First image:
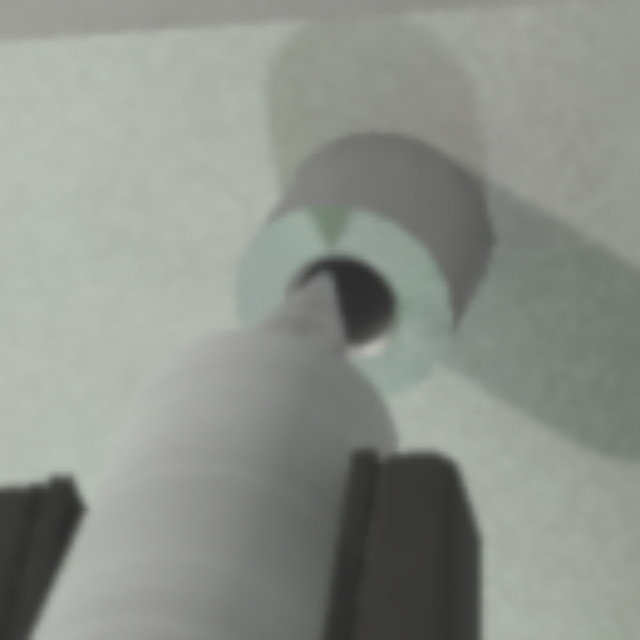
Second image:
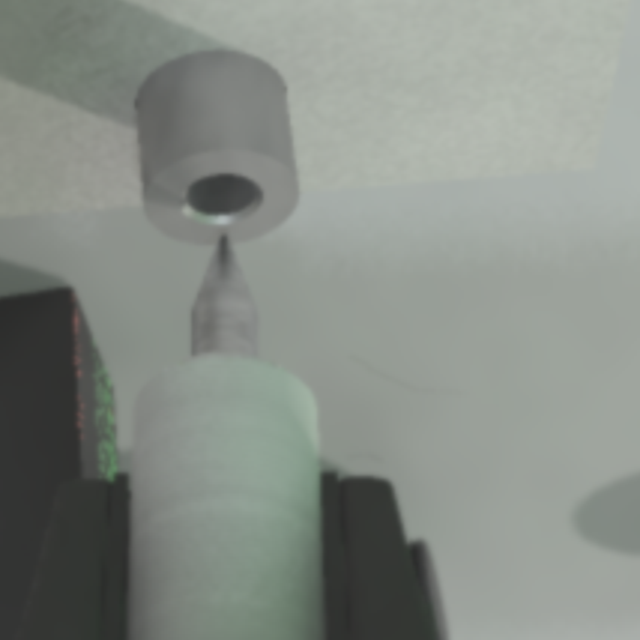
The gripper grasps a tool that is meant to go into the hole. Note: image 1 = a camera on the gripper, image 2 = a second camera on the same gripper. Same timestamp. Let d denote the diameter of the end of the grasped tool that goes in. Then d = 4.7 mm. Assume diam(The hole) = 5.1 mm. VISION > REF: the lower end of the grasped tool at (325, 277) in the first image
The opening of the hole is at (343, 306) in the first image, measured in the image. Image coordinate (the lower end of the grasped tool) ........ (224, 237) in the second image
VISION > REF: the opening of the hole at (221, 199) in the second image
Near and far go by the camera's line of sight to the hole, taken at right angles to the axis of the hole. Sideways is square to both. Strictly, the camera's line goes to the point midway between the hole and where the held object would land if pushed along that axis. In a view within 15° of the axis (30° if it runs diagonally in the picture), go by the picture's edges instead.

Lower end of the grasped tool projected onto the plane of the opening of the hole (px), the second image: (222, 219)
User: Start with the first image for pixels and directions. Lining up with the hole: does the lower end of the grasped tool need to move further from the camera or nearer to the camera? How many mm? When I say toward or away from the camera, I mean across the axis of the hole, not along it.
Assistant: 1.9 mm further
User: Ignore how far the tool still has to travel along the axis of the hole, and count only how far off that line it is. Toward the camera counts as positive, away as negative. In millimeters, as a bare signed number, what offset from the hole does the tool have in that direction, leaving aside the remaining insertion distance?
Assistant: 1.9
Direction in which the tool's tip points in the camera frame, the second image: [0.03, -0.76, 0.64]
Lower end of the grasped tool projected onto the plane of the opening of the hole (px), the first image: (334, 263)
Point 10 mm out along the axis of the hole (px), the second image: (233, 315)
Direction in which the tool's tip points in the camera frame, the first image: [0.02, -0.49, 0.87]
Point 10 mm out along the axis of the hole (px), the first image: (287, 400)
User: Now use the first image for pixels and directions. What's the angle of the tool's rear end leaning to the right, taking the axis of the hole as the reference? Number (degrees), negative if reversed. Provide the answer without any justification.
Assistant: 6.2
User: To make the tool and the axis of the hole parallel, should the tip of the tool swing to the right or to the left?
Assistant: Right
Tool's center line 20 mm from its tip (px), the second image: (225, 470)
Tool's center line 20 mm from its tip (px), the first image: (245, 501)
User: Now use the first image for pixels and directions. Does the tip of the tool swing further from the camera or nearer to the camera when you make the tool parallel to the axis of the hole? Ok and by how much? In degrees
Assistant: 0.5° further
